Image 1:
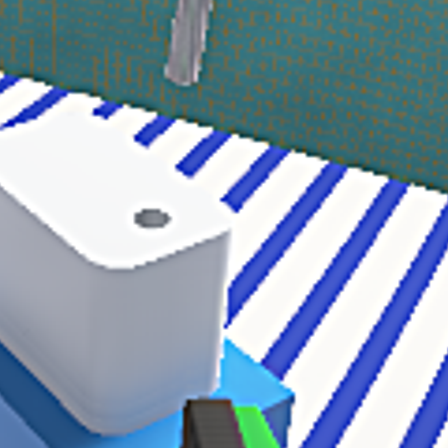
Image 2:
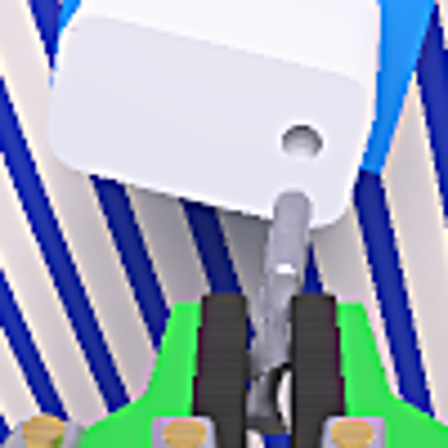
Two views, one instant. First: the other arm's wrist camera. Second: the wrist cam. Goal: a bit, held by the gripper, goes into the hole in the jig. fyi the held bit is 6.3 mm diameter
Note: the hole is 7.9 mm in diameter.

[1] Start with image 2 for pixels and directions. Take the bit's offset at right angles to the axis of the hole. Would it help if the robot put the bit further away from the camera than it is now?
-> Yes
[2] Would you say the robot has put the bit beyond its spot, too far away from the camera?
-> No
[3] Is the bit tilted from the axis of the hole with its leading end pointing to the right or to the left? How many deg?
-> 1.1° left
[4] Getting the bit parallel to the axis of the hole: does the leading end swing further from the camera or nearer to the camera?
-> Nearer
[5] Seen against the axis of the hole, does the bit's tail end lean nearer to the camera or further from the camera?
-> Nearer
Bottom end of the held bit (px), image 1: (180, 79)
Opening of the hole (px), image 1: (151, 218)
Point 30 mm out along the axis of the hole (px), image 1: (157, 87)
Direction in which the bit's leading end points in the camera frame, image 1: [-0.11, 0.89, 0.45]
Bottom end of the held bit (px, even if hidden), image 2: (293, 204)
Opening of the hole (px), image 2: (301, 142)
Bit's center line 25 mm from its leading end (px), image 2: (283, 275)
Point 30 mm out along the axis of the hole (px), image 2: (285, 230)
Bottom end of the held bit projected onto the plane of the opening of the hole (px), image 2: (308, 118)
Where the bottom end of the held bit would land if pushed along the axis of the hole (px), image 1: (173, 211)
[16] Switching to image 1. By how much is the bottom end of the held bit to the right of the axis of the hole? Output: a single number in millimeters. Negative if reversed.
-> 4.5
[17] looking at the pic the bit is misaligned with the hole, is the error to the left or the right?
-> to the right
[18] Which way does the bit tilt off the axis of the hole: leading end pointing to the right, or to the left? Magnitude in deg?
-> 7.1° left
